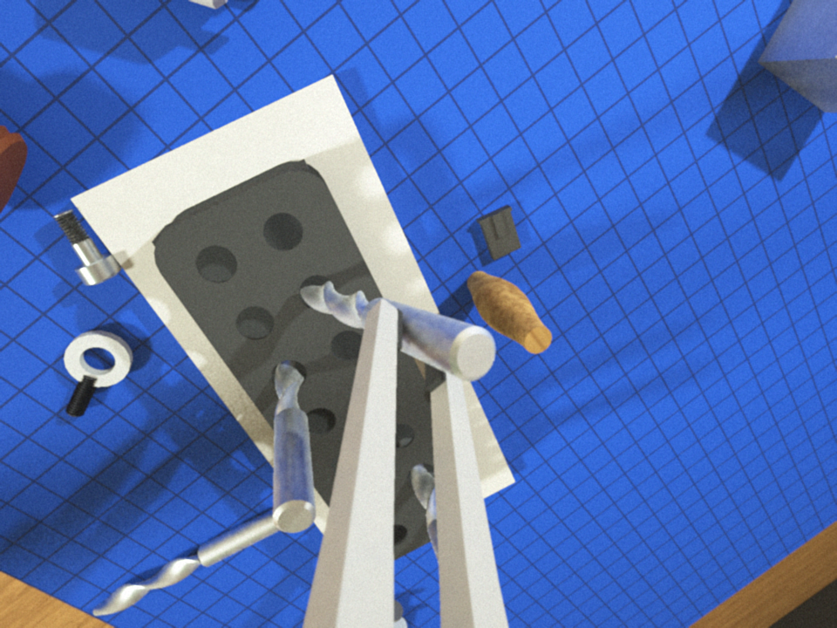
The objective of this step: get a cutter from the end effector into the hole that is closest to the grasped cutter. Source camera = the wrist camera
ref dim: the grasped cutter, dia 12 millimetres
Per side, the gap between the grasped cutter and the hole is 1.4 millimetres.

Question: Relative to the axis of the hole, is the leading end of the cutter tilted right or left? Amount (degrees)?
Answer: Left, 16°
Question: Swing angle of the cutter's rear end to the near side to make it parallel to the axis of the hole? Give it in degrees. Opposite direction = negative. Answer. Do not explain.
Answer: -11
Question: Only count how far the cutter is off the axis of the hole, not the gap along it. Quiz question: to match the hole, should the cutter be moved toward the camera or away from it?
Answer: Away from it
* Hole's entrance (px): (317, 292)
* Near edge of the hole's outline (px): (314, 275)
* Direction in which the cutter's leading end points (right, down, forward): [-0.48, -0.16, 0.86]
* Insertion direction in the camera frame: [-0.24, -0.39, 0.89]
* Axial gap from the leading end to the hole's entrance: 4 mm
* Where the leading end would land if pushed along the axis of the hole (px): (314, 288)
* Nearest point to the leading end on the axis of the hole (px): (318, 296)
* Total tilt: 19°
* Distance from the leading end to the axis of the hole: 2 mm
